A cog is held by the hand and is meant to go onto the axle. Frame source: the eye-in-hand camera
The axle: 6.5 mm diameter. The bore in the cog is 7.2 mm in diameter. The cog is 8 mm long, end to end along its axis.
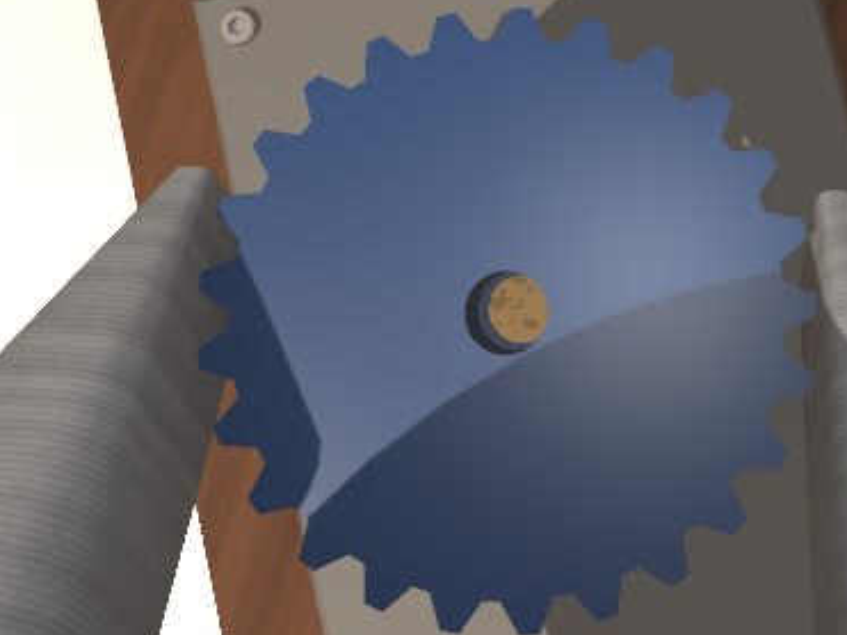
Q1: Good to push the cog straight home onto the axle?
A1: Yes. It's lined up and straight, so slide it straight on.
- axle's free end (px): (522, 308)
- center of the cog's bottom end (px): (516, 310)
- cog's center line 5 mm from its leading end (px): (510, 311)
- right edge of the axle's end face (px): (556, 308)
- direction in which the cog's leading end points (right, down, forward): [0.01, 0.12, 0.99]
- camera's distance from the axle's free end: 12.0 cm
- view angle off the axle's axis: 7°
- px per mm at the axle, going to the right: 10.3
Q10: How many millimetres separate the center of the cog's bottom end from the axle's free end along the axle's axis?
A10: Unclear when looking along the axis: about 0 to 11 mm. A side view would settle it.
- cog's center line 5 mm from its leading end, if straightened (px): (509, 311)
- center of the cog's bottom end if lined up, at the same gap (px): (515, 310)
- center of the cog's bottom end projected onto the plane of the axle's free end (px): (523, 308)
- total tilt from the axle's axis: 1°
